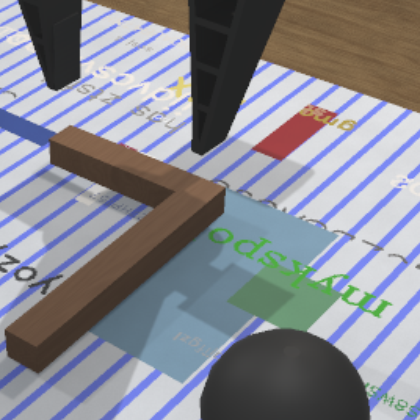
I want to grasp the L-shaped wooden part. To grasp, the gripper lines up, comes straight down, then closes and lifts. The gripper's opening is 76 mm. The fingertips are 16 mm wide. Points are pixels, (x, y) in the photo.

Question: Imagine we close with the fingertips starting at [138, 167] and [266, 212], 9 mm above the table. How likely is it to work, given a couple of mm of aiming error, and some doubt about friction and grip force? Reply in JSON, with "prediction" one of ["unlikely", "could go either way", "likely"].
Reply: {"prediction": "unlikely"}
